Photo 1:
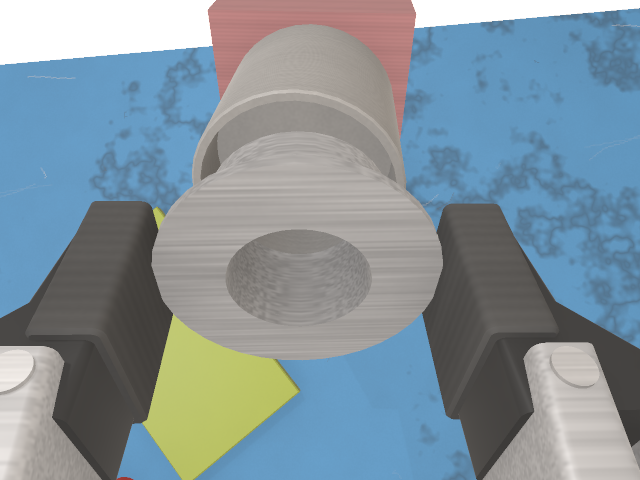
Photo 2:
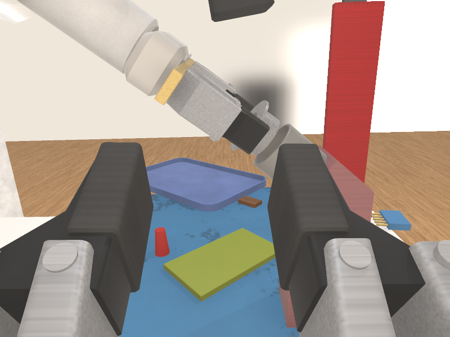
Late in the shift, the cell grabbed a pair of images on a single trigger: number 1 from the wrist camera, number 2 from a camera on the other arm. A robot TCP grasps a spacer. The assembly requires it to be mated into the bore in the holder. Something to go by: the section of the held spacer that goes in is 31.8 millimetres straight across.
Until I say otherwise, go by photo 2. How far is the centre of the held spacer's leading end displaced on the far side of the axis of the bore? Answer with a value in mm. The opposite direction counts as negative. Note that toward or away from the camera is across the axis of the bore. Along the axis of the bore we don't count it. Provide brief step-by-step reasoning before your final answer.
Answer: Photo 2: leading end at (265, 137), bore at (271, 144)
Photo 1: leading end at (299, 210), bore at (298, 194)
Let g be the gap along the axis, d the offset away from photo 2's camera, and s the offset downward in photo 2
s ≈ -1.3 mm
In photo 2 it looks 6.6 mm out along the axis: 0.97 g + 0.24 d = 6.6
In photo 1 it looks 0.7 mm across the axis (right is positive): -0.97 d + 0.25 s = 0.7
Solving: g = 7.1 mm, d = -1.1 mm
Answer: -1.1
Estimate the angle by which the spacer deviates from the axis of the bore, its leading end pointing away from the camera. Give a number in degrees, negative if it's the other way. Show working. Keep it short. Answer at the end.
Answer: If it were straight, the spacer would be seen about 77° from end-on
It's seen about 73° from end-on
Its back end leans 77 - 73 = 4° towards the camera, so its leading end points away from the camera
Answer: +4
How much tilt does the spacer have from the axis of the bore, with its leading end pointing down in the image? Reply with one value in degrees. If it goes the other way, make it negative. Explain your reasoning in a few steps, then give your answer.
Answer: Leading end at (265, 137)
10 mm back along its center line: (255, 129)
If it were straight, that would be at (255, 129)
The difference has a component of 0.9 px down in the image
At about 1.37 px/mm, that's 0.9 / 1.37 = 0.7 mm
Its back end leans asin(0.7 / 10) = 4° that way, so its leading end points up in the image
Answer: -4
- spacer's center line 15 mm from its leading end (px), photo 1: (299, 273)
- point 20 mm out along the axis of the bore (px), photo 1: (286, 266)
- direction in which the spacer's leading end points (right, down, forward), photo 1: [-0.03, -0.69, 0.72]
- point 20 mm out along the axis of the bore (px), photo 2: (251, 127)
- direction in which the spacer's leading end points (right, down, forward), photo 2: [0.81, 0.54, 0.25]
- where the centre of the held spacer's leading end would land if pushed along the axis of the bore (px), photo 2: (272, 143)
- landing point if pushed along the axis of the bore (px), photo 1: (302, 188)
